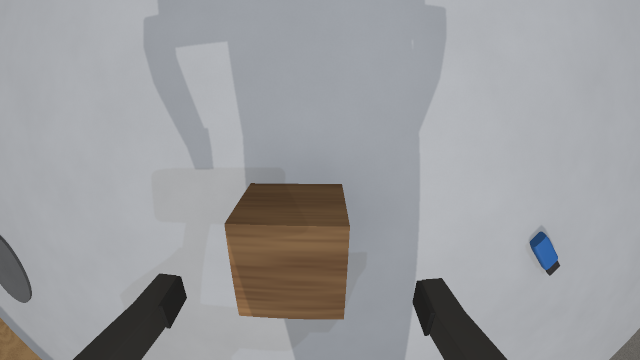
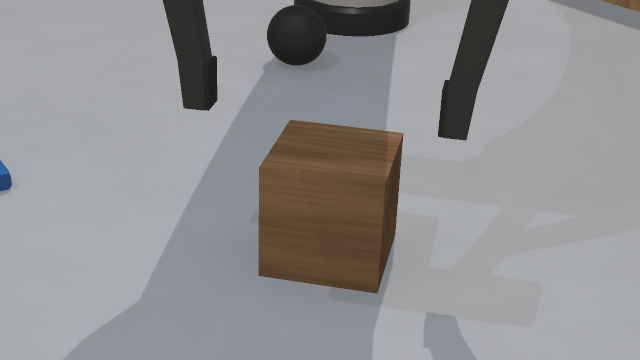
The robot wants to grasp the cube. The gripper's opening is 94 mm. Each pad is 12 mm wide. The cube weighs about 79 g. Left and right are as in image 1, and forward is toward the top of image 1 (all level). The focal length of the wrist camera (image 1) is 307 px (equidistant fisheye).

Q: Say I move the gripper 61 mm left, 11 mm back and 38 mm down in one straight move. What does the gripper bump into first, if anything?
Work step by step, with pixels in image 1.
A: Path of the gripper's tip: [296, 294] to [191, 258]
Height above the table: 65 mm to 28 mm
After 32 mm, a finger hits the cube at [345, 272].
Answer: The cube

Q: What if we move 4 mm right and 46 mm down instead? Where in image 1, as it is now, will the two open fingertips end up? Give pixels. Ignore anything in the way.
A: [223, 235] and [399, 236]

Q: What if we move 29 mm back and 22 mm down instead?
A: [212, 305] and [394, 308]
